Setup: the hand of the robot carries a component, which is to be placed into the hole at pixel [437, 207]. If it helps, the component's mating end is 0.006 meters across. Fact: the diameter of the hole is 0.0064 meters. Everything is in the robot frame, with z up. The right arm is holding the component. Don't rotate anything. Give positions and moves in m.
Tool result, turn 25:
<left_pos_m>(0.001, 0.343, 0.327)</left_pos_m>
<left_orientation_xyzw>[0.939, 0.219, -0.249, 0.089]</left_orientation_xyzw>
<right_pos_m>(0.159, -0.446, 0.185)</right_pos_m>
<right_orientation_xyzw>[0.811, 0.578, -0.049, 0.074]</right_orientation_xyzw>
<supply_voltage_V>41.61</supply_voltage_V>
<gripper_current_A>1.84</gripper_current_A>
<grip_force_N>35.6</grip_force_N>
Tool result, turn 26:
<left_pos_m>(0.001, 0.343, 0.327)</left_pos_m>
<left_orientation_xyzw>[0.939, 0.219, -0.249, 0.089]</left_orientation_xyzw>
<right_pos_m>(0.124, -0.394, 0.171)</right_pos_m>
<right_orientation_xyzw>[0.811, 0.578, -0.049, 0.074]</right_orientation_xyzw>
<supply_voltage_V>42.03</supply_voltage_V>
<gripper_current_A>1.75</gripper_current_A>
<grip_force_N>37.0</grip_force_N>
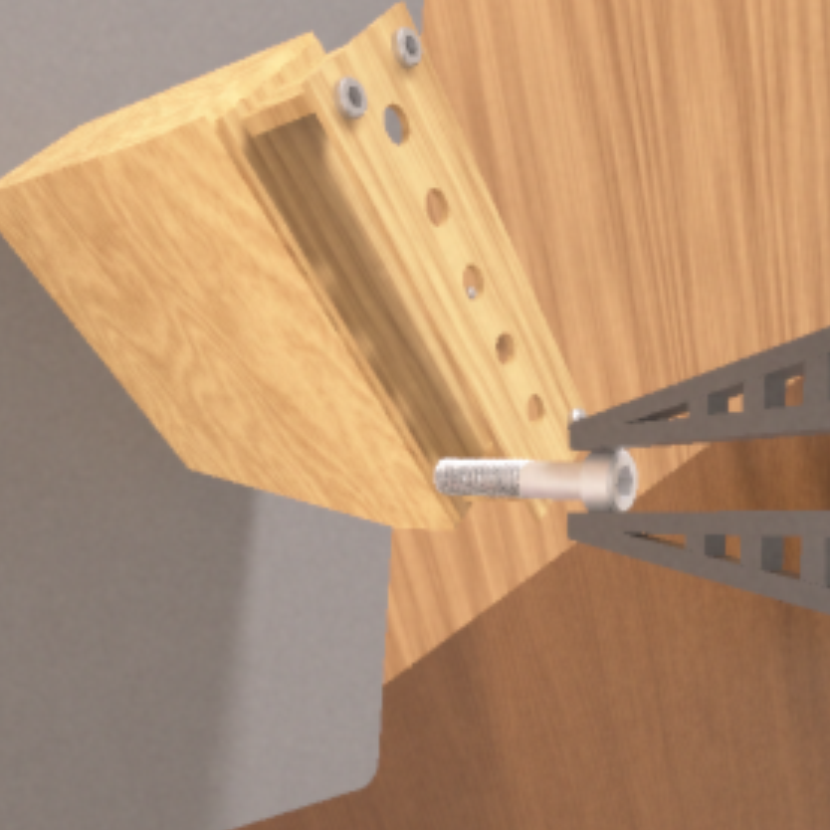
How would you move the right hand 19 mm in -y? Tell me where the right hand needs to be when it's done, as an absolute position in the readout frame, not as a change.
(0.124, -0.413, 0.171)
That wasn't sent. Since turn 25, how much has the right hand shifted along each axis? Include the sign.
(-0.035, 0.052, -0.014)
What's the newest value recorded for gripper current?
1.75 A
